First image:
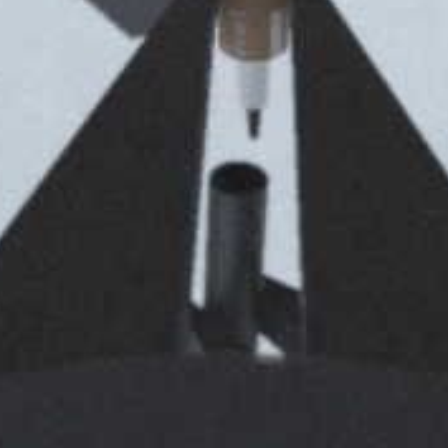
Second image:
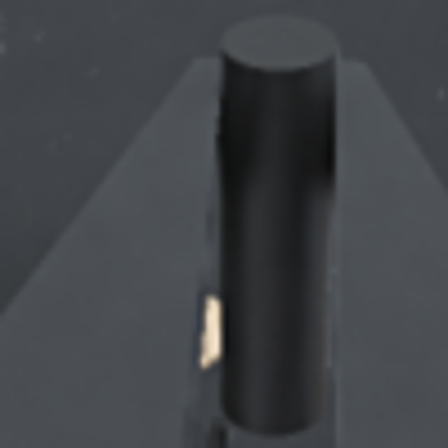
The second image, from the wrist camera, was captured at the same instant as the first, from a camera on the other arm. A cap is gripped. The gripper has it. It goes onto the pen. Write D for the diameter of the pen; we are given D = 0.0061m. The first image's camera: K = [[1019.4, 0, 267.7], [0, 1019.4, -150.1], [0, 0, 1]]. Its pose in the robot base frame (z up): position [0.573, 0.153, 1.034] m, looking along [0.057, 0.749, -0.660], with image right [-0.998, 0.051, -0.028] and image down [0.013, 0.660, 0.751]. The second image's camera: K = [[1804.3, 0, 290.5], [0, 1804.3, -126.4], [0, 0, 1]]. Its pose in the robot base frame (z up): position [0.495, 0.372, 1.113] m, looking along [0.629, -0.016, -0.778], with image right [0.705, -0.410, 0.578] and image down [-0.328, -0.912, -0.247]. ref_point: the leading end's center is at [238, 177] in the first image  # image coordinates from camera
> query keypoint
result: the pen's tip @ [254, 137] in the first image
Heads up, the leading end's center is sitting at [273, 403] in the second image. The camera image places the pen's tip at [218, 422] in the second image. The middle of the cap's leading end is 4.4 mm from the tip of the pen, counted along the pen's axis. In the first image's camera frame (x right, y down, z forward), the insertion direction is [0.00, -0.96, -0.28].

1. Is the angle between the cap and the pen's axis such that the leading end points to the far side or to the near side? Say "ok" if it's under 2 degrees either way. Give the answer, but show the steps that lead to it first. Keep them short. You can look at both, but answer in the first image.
Leading end at [238, 177]
30 mm back along its center line: [231, 319]
If it were straight, that would be at [240, 321]
The difference has a component of 1.4 px to the far side
At about 3.97 px/mm, that's 1.4 / 3.97 = 0.4 mm
Its rear end leans asin(0.4 / 30) = 1° that way, so its leading end points to the near side
Answer: ok
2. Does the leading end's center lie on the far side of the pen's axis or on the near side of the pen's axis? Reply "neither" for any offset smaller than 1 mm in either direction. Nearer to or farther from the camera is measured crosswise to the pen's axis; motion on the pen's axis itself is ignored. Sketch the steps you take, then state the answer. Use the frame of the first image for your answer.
The first image: leading end at [238, 177], pen at [254, 137]
The second image: leading end at [273, 403], pen at [218, 422]
Let g be the gap along the axis, d the offset away from the first image's camera, and s the offset to the right in the first image
s ≈ -2.7 mm
In the first image it looks 6.7 mm out along the axis: 0.85 g - 0.53 d = 6.7
In the second image it looks 1.5 mm out along the axis: 0.75 g + 0.53 d - 0.4 s = 1.5
Solving: g = 4.4 mm, d = -5.5 mm
Answer: Near side
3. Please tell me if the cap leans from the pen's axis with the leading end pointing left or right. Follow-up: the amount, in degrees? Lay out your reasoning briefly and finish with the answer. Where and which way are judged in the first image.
Leading end at [238, 177]
30 mm back along its center line: [231, 319]
If it were straight, that would be at [240, 321]
The difference has a component of 8.7 px left
At about 5.51 px/mm, that's 8.7 / 5.51 = 1.6 mm
Its rear end leans asin(1.6 / 30) = 3° that way, so its leading end points right
Answer: Right, 3 degrees
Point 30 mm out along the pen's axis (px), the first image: [254, 279]
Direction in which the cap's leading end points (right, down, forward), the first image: [0.05, -0.96, -0.29]
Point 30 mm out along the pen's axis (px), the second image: [208, 172]
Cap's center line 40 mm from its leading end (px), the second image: [279, 42]
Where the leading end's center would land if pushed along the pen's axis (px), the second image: [274, 438]
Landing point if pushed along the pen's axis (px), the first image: [238, 154]
